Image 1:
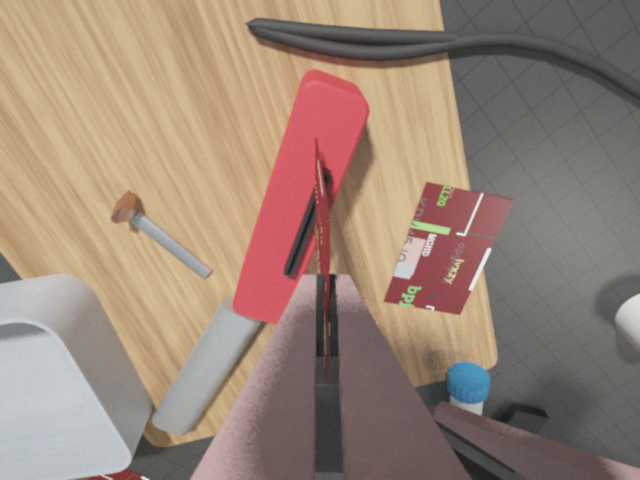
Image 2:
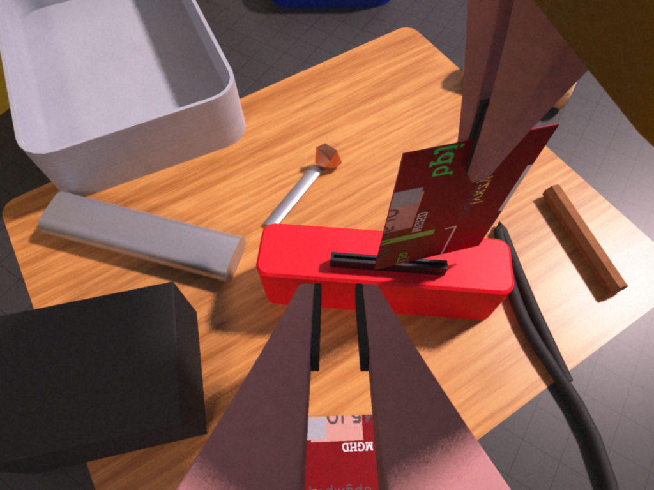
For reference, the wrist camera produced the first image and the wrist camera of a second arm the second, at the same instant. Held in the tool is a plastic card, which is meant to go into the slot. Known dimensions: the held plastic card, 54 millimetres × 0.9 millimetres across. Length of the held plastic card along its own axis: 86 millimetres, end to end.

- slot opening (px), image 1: (306, 228)
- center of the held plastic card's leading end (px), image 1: (316, 197)
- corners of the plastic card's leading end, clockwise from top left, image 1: (314, 140), (317, 140), (317, 247), (315, 247)
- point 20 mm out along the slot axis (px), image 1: (305, 248)
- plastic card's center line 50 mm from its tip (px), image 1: (321, 249)
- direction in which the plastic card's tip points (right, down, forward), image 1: [-0.04, -0.45, 0.89]
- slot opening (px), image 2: (388, 260)
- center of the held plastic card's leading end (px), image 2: (427, 257)
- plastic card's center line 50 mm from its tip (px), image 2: (453, 200)
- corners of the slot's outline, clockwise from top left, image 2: (334, 254), (443, 262), (443, 265), (334, 257)
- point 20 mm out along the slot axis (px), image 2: (393, 240)
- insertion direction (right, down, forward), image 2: [0.01, 0.48, 0.88]
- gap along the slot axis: 4 mm
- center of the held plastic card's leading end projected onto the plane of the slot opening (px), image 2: (425, 260)
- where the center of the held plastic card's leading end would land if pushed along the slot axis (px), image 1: (316, 193)
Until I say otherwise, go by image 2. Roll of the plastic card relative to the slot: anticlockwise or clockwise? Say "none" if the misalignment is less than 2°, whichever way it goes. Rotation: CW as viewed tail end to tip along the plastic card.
anticlockwise
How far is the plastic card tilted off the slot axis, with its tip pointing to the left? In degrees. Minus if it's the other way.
2
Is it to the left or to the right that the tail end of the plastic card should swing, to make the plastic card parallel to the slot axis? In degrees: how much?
left, 2°
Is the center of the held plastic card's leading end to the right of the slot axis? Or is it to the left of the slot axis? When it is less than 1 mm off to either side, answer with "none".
right
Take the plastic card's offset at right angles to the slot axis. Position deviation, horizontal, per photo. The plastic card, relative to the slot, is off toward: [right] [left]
Right
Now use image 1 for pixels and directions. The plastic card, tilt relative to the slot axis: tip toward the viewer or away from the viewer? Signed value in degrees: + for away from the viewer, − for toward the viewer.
2
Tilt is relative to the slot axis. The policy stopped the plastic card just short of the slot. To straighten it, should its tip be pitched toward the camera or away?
Its tip should be pitched toward the camera.
